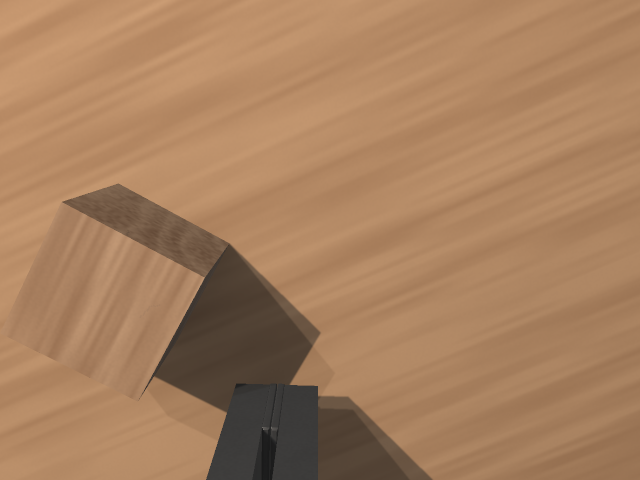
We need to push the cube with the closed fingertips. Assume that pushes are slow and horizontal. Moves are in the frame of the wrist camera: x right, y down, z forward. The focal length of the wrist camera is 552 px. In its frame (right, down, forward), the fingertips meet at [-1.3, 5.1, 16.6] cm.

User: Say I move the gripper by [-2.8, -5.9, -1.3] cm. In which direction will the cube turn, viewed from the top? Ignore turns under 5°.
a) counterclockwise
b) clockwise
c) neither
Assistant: a
